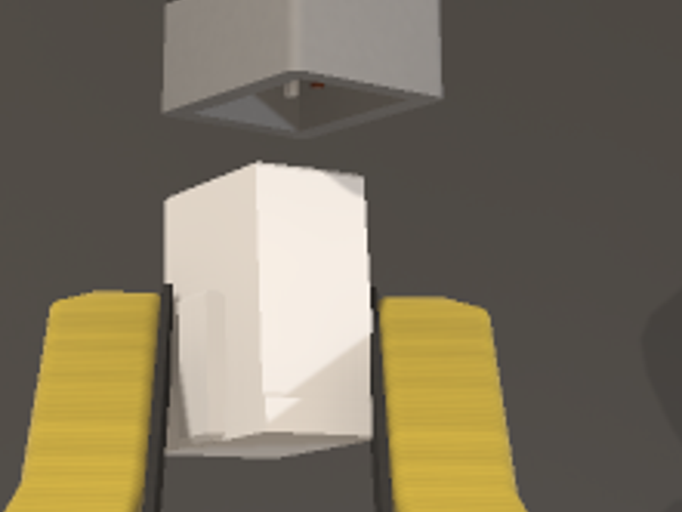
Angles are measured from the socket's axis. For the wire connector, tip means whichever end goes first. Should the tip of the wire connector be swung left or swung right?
It should be swung right.
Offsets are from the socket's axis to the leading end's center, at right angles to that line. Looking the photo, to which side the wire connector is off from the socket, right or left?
Left
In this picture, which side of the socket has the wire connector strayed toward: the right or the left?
It has strayed toward the left.
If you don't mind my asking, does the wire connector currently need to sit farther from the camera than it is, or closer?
closer
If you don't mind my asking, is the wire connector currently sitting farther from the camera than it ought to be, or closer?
farther
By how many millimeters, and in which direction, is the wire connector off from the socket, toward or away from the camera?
4.2 mm away from the camera
